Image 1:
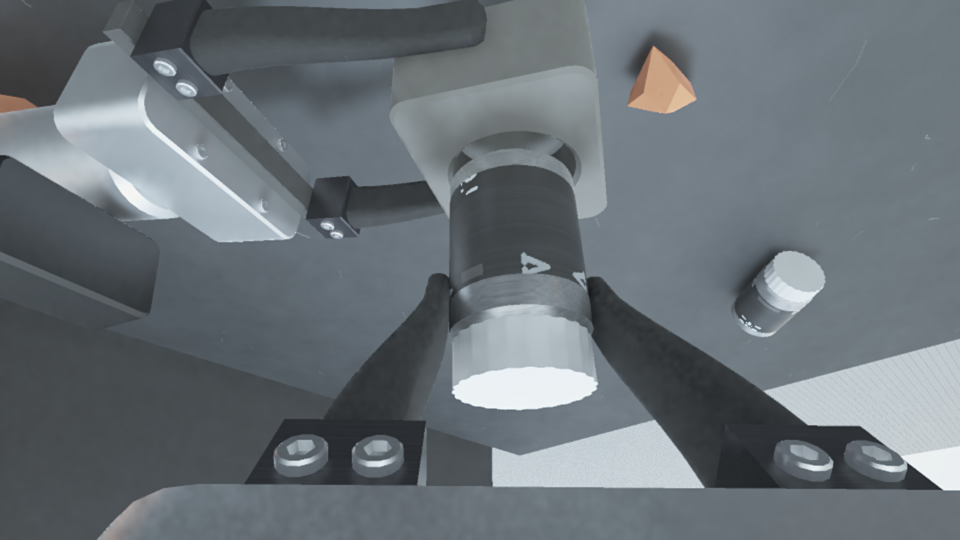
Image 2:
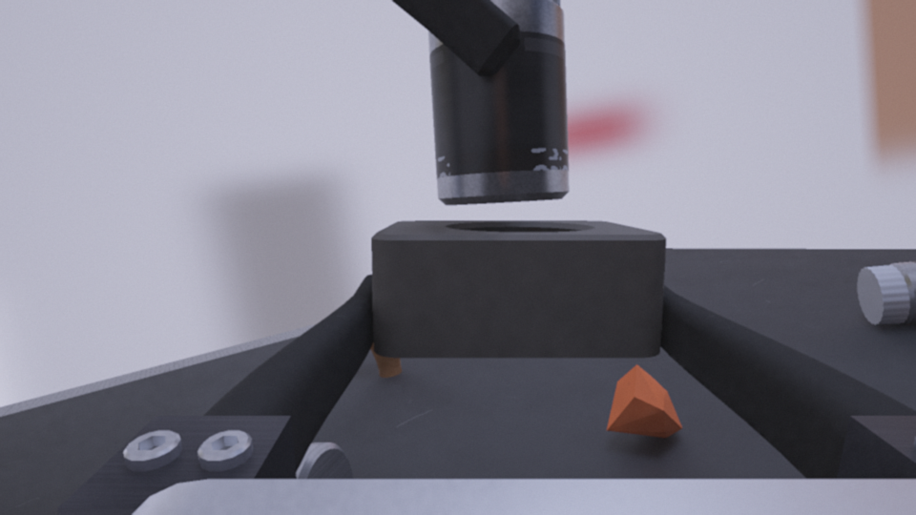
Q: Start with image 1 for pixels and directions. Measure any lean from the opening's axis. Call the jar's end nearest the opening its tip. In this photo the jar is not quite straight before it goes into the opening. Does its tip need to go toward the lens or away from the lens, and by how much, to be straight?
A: Toward the lens, 3°
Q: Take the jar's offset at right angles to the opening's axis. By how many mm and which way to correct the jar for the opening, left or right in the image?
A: 1.2 mm right
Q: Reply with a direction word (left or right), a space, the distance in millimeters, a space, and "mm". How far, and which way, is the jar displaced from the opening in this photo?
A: left 1.2 mm
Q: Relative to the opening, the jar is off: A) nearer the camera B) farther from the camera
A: A
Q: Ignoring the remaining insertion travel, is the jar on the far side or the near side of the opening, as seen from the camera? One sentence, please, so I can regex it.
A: It is on the near side.
